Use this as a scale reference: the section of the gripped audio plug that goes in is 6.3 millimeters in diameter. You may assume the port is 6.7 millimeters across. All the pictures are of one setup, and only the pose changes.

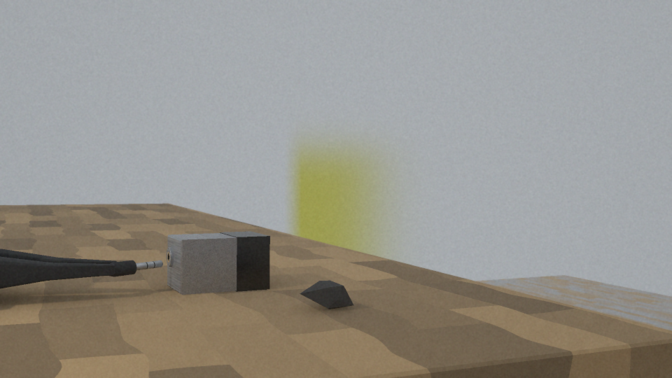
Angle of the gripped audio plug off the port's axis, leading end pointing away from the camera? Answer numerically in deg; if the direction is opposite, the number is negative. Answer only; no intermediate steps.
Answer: +22.3

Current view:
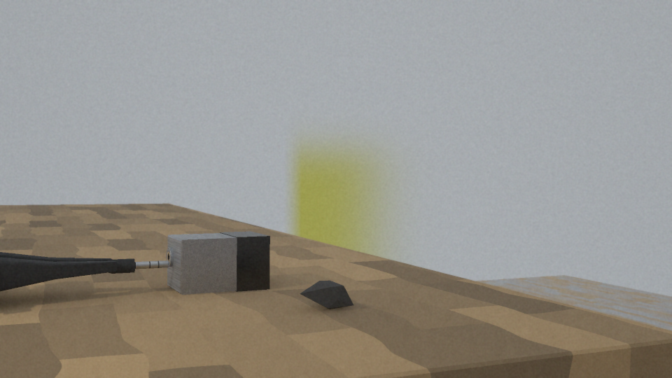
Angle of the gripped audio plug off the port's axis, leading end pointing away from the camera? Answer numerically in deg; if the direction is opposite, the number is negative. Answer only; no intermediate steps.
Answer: -5.1

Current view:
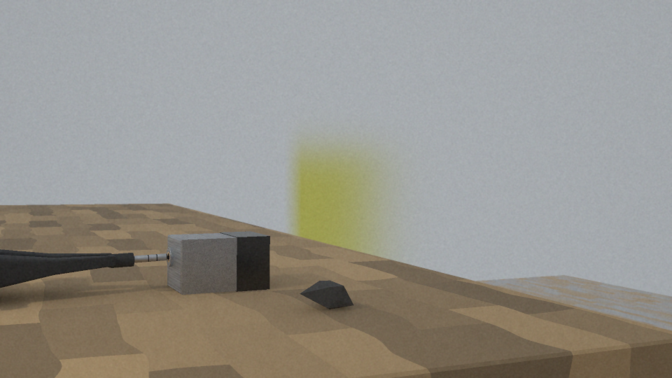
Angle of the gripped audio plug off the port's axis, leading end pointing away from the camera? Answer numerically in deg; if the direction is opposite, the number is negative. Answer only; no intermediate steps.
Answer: -2.9

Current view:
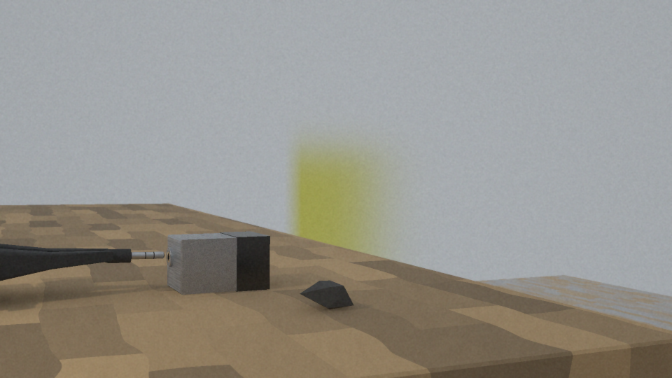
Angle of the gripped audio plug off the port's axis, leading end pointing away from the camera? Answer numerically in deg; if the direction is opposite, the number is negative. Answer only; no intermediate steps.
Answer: +0.8

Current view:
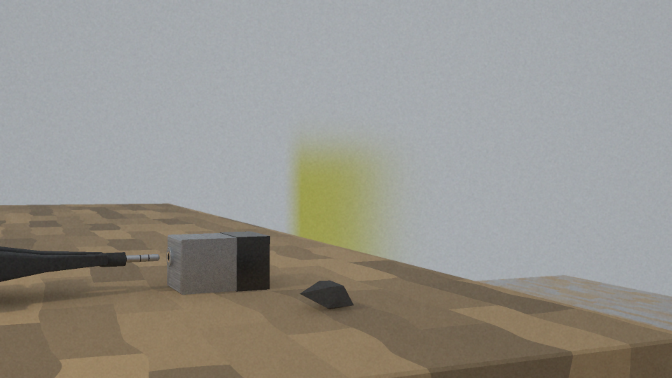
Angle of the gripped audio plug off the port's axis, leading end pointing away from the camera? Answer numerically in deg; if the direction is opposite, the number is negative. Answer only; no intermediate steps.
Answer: 0.0

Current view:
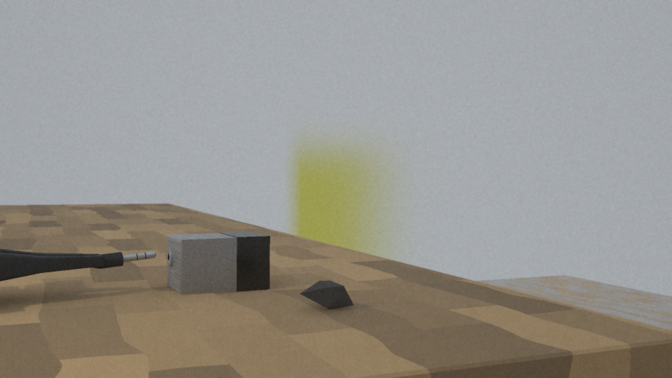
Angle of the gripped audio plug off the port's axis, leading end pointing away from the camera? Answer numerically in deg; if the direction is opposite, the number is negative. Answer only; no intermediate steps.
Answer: +4.0

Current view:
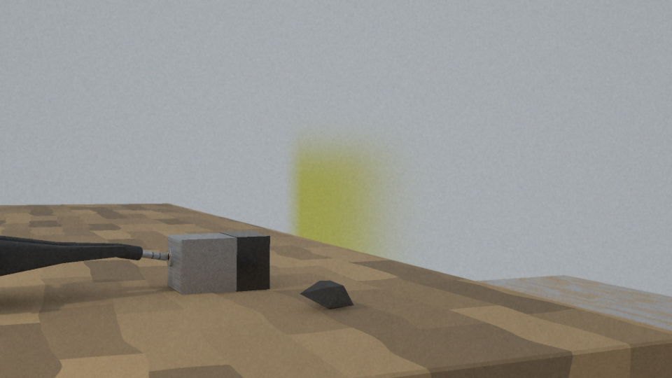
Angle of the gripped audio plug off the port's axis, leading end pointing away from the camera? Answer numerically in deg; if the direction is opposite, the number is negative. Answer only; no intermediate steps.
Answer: +22.5

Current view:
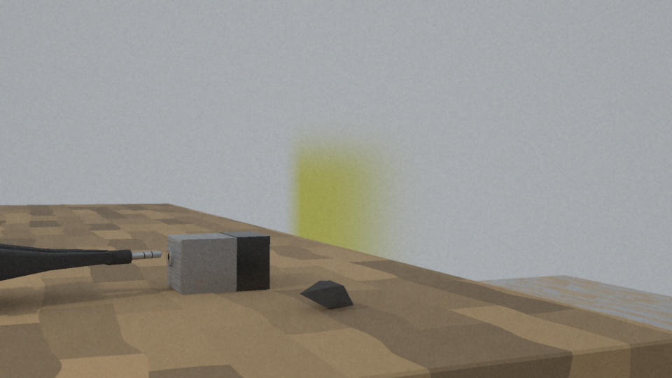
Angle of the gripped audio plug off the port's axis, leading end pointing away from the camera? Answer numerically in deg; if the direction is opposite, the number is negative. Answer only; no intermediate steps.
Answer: +15.5
